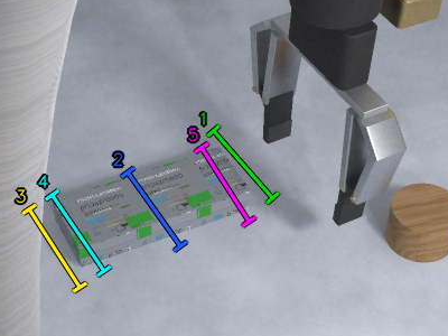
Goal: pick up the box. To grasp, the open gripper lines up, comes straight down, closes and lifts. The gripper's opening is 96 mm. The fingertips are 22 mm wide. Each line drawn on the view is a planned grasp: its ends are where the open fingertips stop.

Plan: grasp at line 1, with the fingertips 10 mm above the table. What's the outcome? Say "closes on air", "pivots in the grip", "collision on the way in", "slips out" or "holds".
closes on air
